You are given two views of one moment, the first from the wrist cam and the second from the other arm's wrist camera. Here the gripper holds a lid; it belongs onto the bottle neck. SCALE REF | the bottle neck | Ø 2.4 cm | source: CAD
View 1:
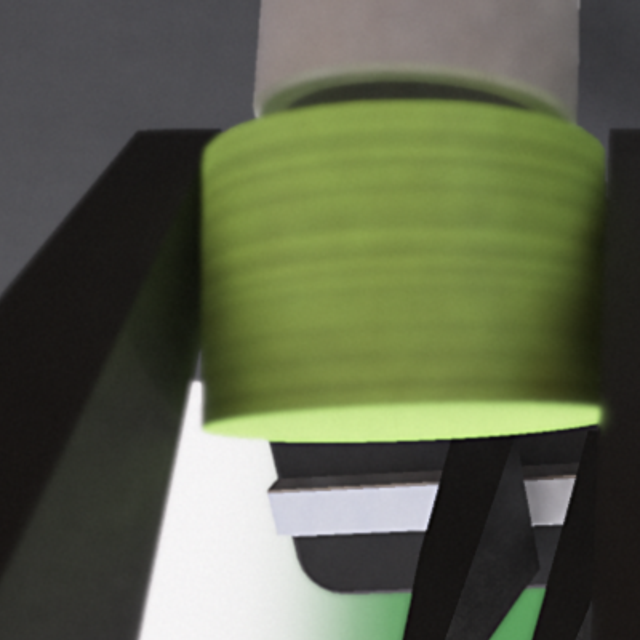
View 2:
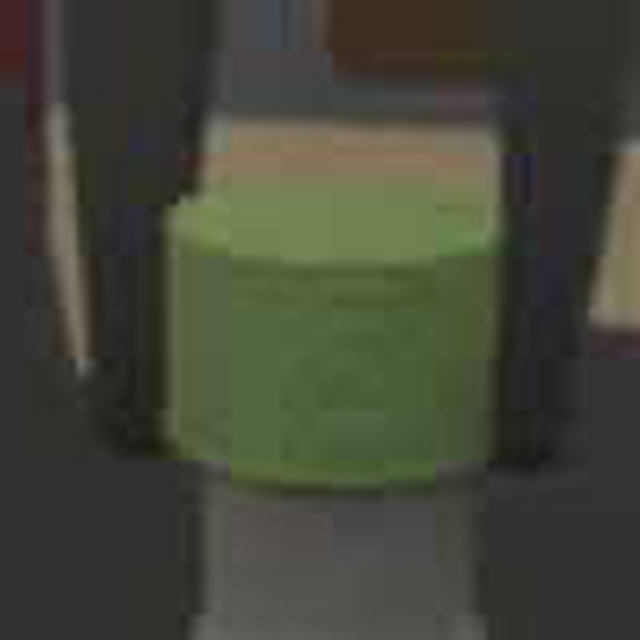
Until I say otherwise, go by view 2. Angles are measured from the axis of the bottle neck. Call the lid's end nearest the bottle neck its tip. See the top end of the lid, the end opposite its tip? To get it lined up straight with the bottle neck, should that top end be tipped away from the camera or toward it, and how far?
Away from the camera, 3 degrees.
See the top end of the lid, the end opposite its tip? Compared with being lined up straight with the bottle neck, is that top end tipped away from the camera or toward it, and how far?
Toward the camera, 3 degrees.
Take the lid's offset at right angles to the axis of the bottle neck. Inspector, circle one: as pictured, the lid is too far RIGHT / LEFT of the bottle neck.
Left
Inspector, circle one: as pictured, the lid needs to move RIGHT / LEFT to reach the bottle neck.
Right
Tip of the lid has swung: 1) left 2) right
1
